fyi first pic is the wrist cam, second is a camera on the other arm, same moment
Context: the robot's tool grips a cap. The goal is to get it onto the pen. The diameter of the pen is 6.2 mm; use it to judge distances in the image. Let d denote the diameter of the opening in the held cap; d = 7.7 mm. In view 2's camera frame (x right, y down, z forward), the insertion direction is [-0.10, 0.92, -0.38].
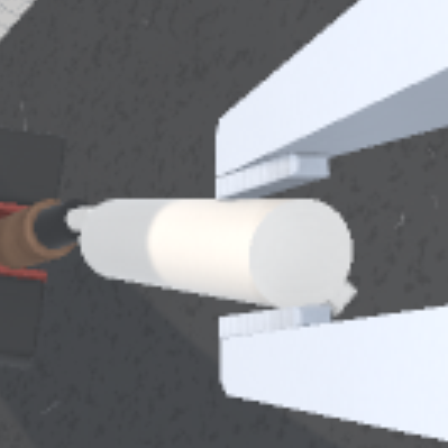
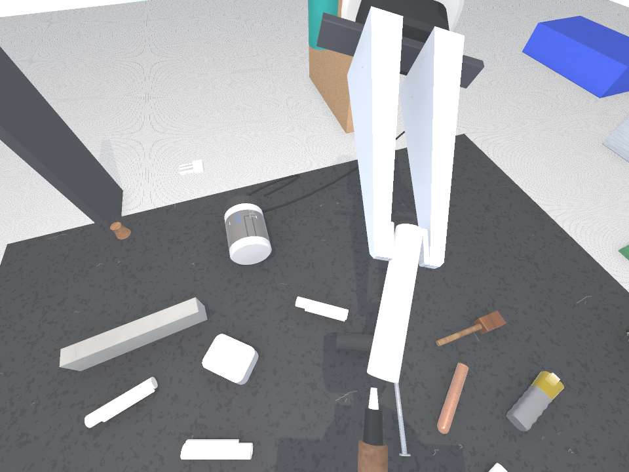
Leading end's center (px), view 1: (116, 238)
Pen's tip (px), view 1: (93, 213)
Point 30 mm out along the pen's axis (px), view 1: (202, 173)
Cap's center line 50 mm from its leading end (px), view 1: (284, 253)
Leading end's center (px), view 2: (382, 377)
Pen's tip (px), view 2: (373, 387)
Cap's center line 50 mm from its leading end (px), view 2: (407, 237)
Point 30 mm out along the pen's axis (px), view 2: (375, 292)
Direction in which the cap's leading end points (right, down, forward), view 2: [-0.27, 0.91, -0.30]
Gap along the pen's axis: 3 mm
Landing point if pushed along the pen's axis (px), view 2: (382, 387)
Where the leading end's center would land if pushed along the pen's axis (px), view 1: (107, 241)
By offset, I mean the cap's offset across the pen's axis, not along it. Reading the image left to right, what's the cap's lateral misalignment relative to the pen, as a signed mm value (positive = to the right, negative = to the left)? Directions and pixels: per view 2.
+3 mm
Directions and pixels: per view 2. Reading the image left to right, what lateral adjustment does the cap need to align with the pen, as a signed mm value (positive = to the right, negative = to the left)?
-3 mm
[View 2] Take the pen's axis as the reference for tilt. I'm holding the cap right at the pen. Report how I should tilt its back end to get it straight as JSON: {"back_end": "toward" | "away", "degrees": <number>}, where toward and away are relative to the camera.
{"back_end": "away", "degrees": 2}
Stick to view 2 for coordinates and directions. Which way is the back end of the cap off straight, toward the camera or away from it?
Toward the camera, by 2°.
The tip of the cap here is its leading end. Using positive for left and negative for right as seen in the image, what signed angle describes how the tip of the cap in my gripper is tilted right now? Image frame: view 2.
11°
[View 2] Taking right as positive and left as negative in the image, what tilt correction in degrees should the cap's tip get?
11°
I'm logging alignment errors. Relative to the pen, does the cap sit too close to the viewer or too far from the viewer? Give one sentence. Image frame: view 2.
It sits too far from the viewer.
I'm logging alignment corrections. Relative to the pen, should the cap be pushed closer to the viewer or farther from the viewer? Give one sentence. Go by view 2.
It should be pushed closer to the viewer.
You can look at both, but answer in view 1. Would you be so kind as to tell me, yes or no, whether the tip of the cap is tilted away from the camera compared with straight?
Yes
